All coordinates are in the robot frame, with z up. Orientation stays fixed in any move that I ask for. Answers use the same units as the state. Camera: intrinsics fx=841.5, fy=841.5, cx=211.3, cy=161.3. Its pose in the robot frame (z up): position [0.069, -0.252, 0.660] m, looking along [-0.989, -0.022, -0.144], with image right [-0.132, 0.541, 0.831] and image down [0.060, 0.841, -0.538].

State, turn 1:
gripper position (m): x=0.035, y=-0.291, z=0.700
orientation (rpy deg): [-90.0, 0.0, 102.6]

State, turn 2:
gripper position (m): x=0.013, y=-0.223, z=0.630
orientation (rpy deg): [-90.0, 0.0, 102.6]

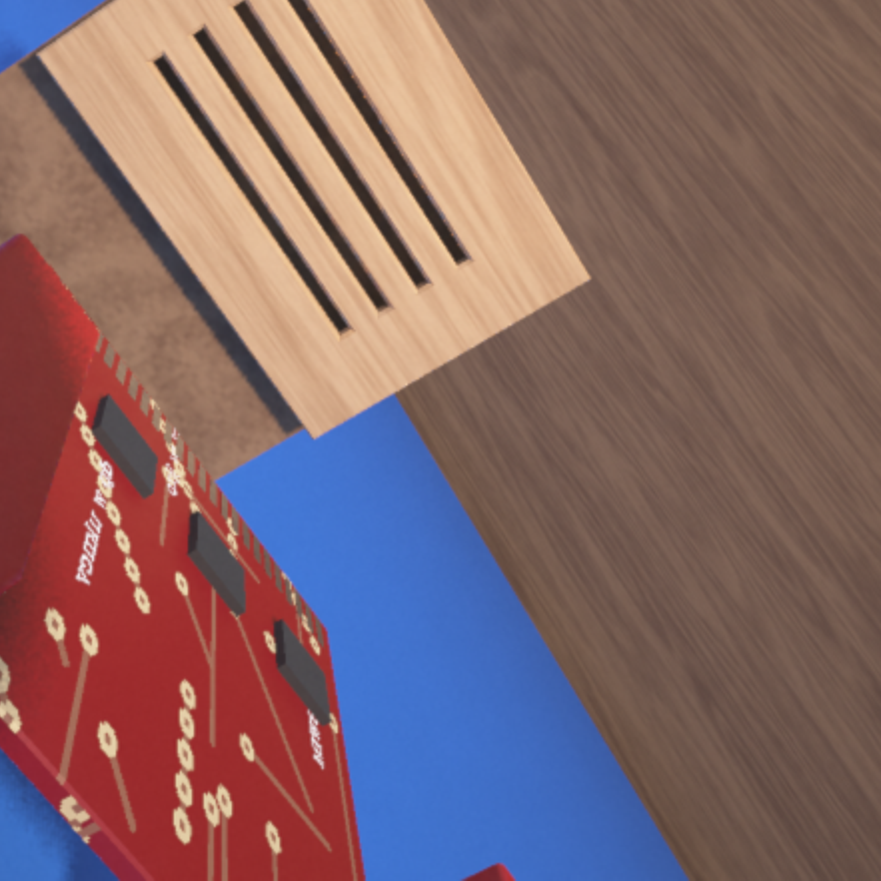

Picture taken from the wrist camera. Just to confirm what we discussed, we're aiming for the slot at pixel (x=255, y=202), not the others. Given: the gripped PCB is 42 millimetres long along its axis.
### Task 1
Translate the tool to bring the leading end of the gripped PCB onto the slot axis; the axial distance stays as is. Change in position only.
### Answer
x=0.002, y=-0.008, z=0.015
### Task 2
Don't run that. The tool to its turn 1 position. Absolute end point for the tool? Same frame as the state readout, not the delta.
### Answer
x=0.035, y=-0.291, z=0.700
